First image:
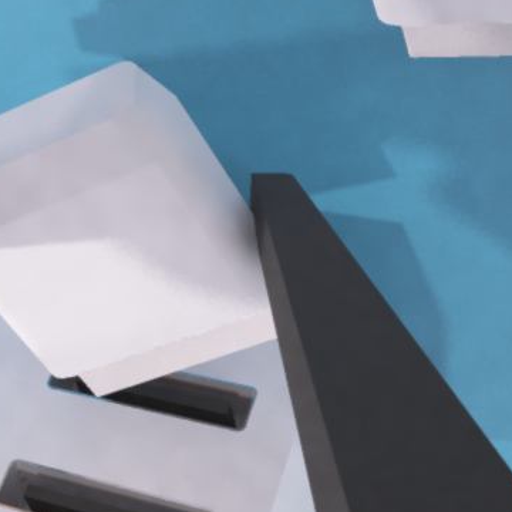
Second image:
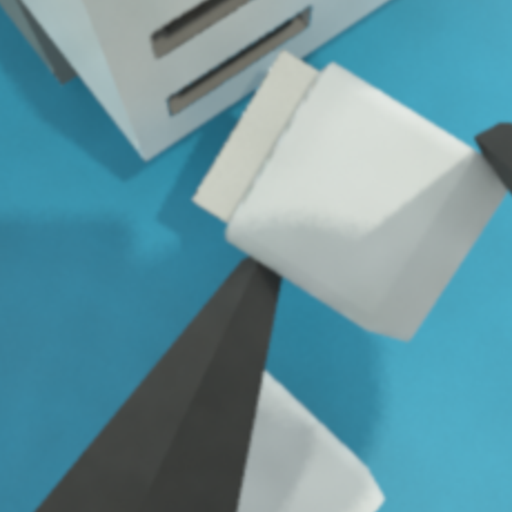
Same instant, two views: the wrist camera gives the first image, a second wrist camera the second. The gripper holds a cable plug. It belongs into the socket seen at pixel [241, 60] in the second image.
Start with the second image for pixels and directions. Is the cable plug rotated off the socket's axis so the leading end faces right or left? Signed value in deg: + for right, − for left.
-19
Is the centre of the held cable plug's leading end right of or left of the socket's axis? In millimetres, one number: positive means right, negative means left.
-6.7
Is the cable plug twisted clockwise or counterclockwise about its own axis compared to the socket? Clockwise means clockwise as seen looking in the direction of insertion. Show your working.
Across its leading end, its midline runs from (196, 200) to (284, 52)
Matched to the socket, that would run from (190, 195) to (286, 63)
So it's rolled about 21° counterclockwise
So: Counterclockwise
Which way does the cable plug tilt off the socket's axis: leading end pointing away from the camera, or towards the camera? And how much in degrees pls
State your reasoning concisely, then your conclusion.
If it were straight, the cable plug would be seen about 70° from end-on
It's seen about 76° from end-on
Its back end leans 76 - 70 = 6° away from the camera, so its leading end points towards the camera
So: 6° towards
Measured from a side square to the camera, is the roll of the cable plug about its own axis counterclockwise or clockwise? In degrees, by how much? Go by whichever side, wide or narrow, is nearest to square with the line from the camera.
1° counterclockwise
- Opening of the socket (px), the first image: (149, 387)
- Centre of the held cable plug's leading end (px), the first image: (190, 350)
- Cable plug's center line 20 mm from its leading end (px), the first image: (110, 244)
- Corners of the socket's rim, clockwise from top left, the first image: (64, 348), (256, 390), (242, 430), (47, 385)
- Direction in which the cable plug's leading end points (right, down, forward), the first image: [0.51, 0.68, 0.52]
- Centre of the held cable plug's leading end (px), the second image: (239, 127)
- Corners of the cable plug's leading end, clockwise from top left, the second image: (282, 48), (287, 56), (201, 201), (191, 200)
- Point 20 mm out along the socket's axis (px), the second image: (320, 158)
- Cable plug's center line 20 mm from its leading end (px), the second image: (349, 196)
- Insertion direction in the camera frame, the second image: [-0.61, -0.78, 0.14]
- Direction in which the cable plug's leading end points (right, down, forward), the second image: [-0.84, -0.54, 0.05]
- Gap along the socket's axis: 8.2 mm
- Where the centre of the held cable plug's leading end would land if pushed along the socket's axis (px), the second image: (208, 88)
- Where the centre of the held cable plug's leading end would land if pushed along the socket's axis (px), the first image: (200, 386)
